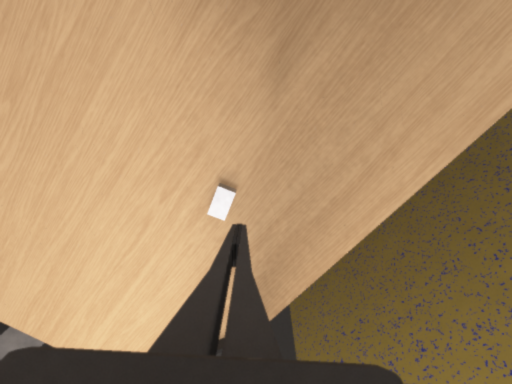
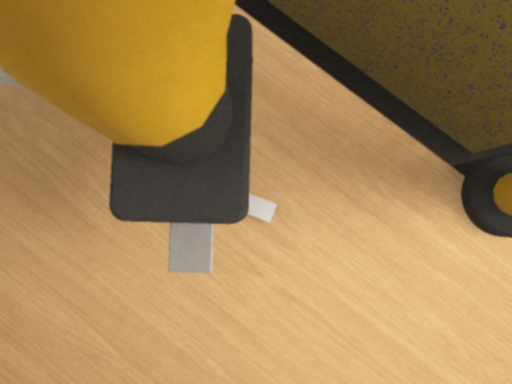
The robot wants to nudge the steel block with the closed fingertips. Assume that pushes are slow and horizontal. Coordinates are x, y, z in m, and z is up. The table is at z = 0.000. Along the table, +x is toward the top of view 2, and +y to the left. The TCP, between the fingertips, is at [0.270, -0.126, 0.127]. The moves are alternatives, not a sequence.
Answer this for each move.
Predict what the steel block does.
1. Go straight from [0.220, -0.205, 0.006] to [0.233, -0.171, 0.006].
It slides along with almost no turn.
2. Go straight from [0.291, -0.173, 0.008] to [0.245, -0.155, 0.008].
It slides, and turns counterclockwise by about 20° (seen from above).
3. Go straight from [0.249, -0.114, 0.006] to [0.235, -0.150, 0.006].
It slides, and turns counterclockwise by about 25° (seen from above).
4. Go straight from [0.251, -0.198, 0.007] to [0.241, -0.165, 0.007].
It slides, and turns clockwise by about 20° (seen from above).
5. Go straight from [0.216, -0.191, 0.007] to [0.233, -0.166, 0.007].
It slides along with almost no turn.
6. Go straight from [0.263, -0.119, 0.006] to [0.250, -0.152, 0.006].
It slides, and turns clockwise by about 20° (seen from above).
